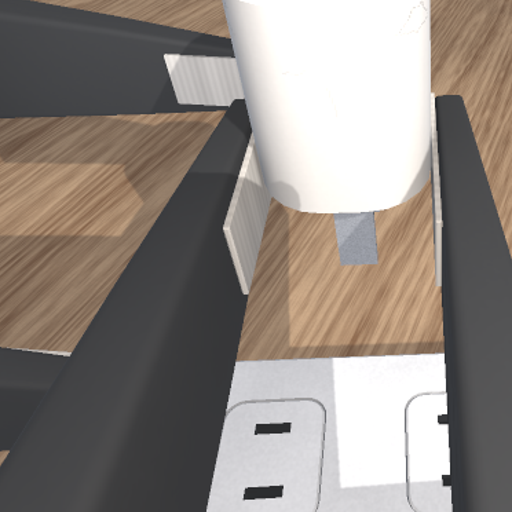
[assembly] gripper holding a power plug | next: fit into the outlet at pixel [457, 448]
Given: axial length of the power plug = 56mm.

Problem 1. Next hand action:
Swing the power plug's rear end 3° to the right and 3° away from the viewer, pivoting on its leading end. Move the power plug 20.2 mm to the right and 16.2 mm toward the viewer. Then push it straight in.
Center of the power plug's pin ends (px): (361, 235)
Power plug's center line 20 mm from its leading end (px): (352, 150)
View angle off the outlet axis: 29°
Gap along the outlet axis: 42.5 mm
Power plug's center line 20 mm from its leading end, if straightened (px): (359, 146)
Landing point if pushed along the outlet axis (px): (364, 375)
